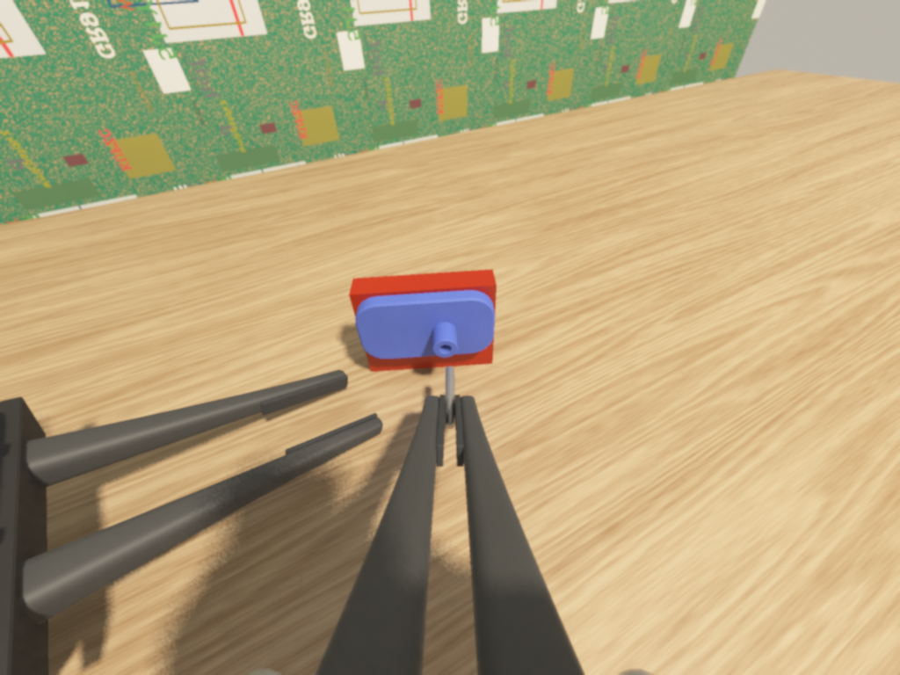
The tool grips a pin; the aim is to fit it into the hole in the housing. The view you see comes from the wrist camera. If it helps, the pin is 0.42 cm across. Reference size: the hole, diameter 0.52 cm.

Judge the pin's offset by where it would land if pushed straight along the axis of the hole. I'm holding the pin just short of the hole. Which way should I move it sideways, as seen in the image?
Left.
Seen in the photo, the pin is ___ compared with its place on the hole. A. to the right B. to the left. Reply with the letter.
A
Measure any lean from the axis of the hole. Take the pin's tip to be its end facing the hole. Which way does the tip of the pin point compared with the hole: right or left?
Right
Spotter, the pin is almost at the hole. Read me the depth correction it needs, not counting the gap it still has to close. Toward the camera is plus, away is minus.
+4 mm
